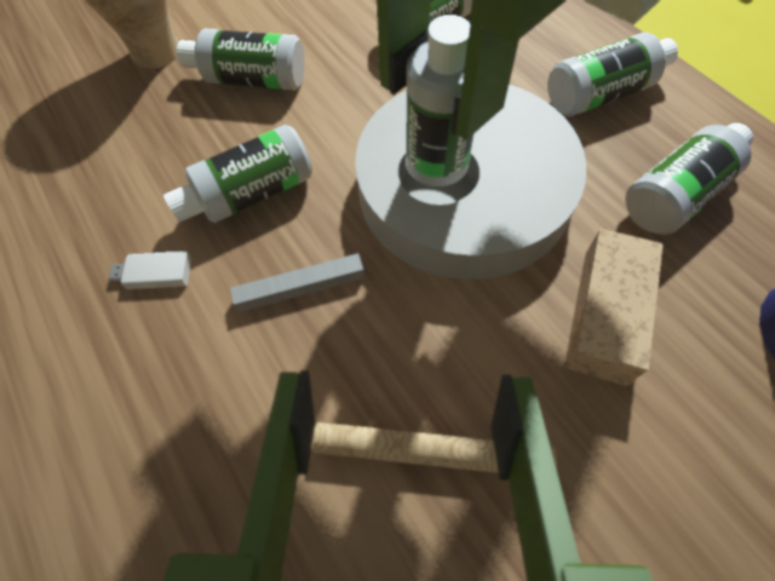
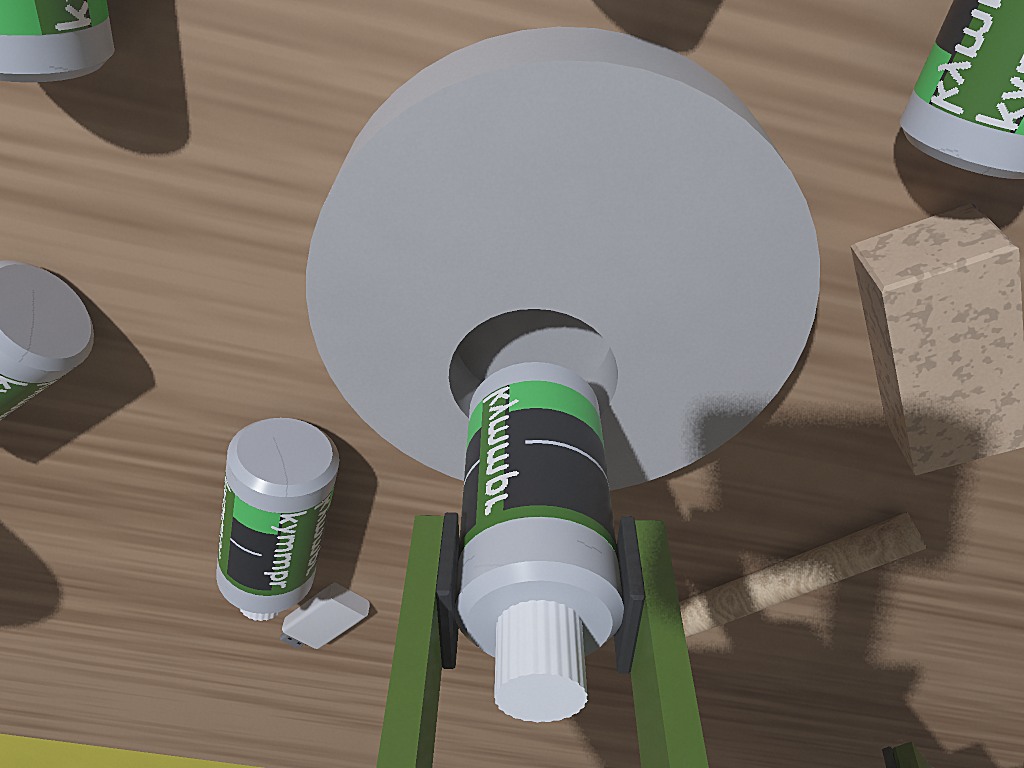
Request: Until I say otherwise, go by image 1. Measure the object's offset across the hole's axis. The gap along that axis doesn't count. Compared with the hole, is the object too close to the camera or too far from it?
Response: Too close

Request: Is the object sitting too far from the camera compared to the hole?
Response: No

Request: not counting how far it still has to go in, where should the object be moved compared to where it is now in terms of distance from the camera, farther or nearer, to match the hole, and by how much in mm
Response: farther, 1.9 mm

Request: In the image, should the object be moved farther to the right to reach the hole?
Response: Yes

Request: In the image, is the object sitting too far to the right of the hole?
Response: No
